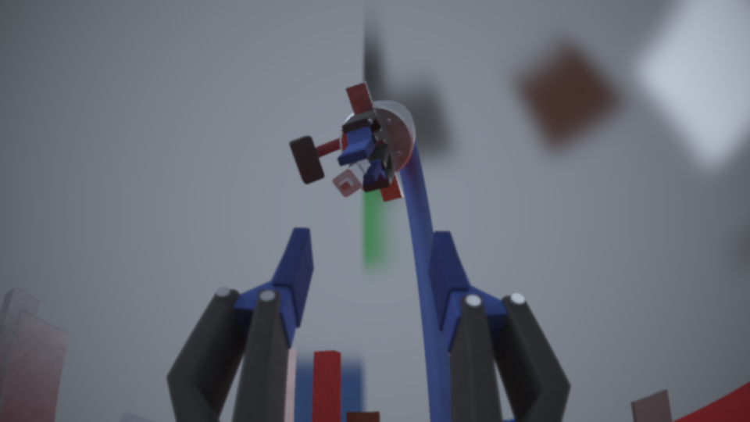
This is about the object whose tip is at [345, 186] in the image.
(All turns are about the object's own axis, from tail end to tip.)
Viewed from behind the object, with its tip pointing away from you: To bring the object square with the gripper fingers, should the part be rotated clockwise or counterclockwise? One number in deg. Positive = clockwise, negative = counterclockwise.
-18.5
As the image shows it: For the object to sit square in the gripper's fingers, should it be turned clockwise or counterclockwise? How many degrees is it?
18.5° clockwise
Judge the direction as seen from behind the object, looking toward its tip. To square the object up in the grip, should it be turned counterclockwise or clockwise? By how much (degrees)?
18.5° counterclockwise
